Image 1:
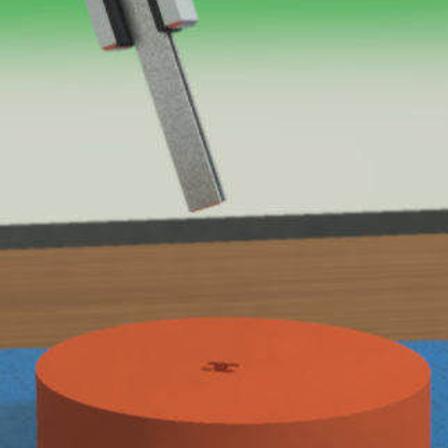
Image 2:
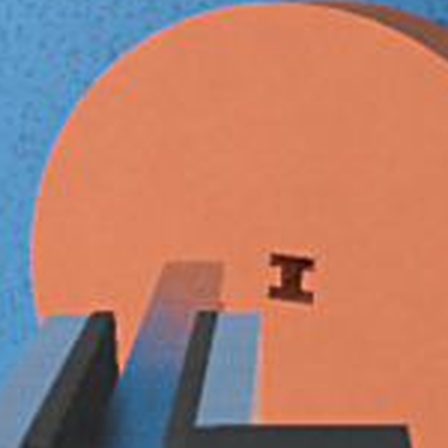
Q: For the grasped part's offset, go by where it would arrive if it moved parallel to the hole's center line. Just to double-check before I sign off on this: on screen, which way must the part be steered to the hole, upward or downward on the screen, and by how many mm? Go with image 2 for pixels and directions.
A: Downward, 9.0 mm
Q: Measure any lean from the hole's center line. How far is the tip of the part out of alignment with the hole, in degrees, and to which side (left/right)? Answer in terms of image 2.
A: 18 degrees, left
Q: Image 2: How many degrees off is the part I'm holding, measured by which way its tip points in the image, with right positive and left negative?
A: -18°
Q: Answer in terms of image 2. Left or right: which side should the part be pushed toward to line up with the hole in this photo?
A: left
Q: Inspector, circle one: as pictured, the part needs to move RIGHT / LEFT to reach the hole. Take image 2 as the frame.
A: Left
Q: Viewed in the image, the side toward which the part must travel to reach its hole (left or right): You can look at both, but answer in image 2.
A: Left
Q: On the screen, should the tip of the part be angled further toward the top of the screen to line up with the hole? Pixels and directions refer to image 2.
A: No
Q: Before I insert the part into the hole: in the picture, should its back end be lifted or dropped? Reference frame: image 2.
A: Lifted
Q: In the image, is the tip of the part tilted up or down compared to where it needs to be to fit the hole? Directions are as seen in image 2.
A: up
